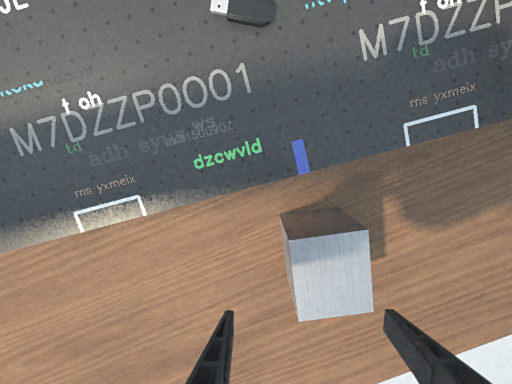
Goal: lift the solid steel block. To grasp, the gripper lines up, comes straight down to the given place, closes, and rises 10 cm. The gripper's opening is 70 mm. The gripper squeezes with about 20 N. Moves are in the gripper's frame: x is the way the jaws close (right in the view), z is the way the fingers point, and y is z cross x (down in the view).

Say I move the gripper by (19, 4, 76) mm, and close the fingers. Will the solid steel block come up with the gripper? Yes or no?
Yes

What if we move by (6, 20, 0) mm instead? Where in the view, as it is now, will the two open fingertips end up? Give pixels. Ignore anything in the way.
(246, 358) and (391, 357)

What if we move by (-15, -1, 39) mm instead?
(214, 276) and (329, 275)
